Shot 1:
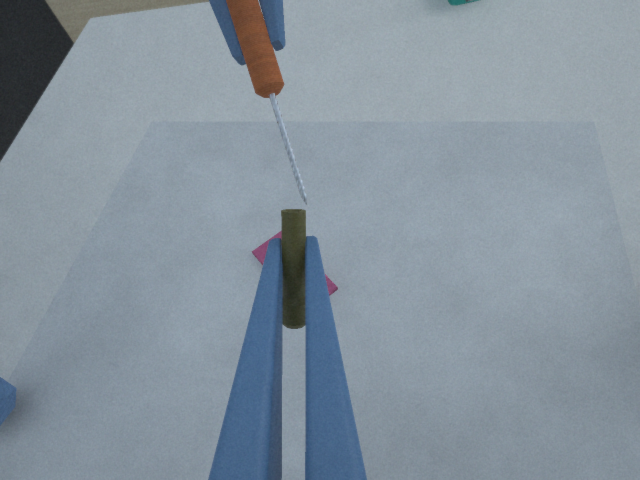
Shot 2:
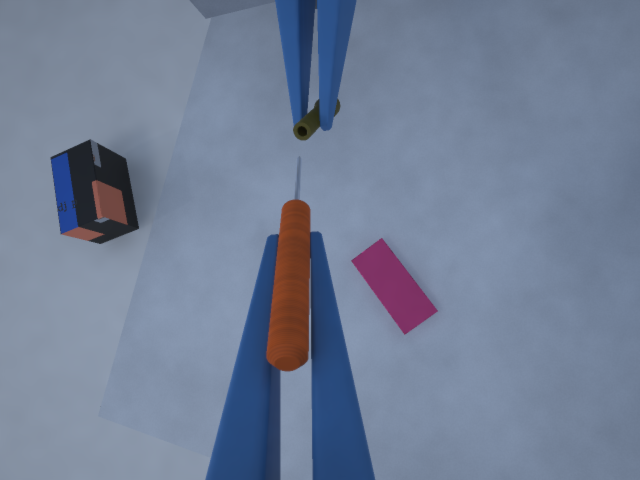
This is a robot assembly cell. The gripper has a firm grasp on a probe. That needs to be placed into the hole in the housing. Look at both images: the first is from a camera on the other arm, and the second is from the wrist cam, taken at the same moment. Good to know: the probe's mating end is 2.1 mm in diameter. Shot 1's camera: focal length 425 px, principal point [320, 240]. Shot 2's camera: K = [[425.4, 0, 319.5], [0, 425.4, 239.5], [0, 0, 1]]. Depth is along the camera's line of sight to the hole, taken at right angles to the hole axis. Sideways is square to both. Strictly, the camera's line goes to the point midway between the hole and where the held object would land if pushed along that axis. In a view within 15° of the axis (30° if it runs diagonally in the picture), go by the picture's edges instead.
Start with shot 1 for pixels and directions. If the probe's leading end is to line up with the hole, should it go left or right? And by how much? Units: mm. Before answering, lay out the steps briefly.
Tip at [306, 204], hole at [293, 210]
Gap along the axis ≈ 0.5 mm
Pushed straight in, it lands at [306, 206]
Its miss has a component of 13.0 px right
Scale that way ≈ 3.14 px/mm
Offset = 13.0 / 3.14 = 4.1 mm
Answer: 4.1 mm left

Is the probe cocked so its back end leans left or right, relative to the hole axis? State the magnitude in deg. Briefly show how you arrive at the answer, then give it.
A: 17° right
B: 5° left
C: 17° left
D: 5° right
Tip at [306, 204]
50 mm back along its center line: [259, 57]
If it were straight, that would be at [305, 41]
The difference has a component of 47.0 px left
At about 3.19 px/mm, that's 47.0 / 3.19 = 14.7 mm
Its back end leans asin(14.7 / 50) = 17° that way, so its tip points right
Answer: C

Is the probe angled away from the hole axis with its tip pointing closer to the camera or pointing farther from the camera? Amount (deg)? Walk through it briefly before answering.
If it were straight, the probe would be seen about 82° from end-on
It's seen about 92° from end-on
Its back end leans 92 - 82 = 10° farther from the camera, so its tip points closer to the camera
Answer: 10° closer

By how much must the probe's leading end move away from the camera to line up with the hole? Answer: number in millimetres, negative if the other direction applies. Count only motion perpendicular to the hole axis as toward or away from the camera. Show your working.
Shot 1: tip at [306, 204], hole at [293, 210]
Shot 2: tip at [299, 155], hole at [301, 131]
Let g be the gap along the axis, d the offset away from shot 1's camera, and s the offset to the right in shot 1
s ≈ 4.2 mm
In shot 1 it looks 1.9 mm out along the axis: 0.99 g + 0.15 d = 1.9
In shot 2 it looks 6.4 mm across the axis (down is positive): 0.88 d - 0.48 s = 6.4
Solving: g = 0.5 mm, d = 9.6 mm
Answer: -9.6
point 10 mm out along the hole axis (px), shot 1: [293, 177]
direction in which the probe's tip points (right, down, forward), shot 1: [0.30, 0.95, 0.05]
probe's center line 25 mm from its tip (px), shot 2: [297, 188]
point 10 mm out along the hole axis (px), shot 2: [292, 140]
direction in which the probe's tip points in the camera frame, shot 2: [-0.01, -0.63, 0.77]
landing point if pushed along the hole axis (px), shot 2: [299, 155]
